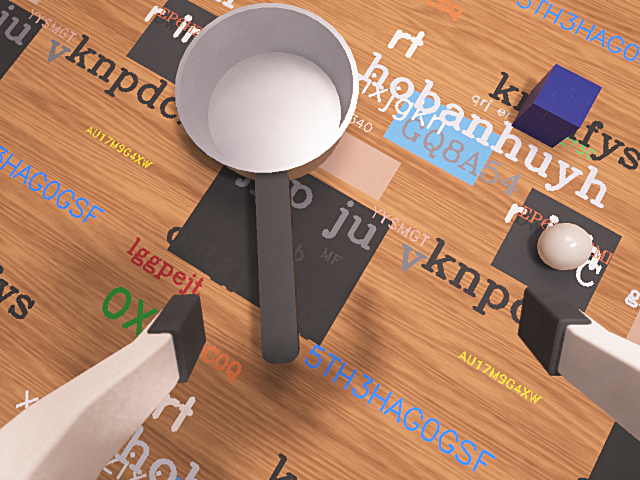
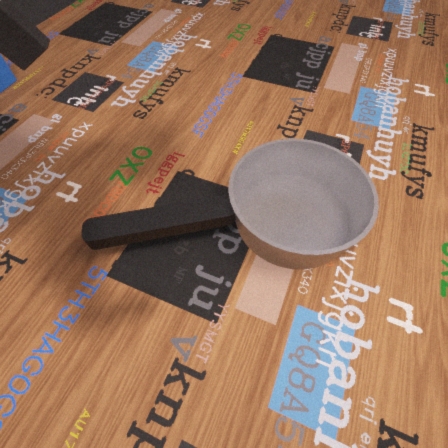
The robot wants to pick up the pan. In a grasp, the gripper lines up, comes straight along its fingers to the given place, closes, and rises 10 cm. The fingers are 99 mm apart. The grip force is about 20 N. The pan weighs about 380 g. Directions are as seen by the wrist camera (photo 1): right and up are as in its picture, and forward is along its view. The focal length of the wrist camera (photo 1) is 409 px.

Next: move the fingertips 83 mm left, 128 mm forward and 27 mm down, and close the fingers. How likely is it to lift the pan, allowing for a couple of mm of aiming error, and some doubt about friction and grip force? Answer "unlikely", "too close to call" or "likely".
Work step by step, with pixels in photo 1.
Open fingertips: [129, 321] and [286, 318]
Their height above the table: 33 mm
Way in: a finger hits the pan at [288, 340].
Answer: unlikely
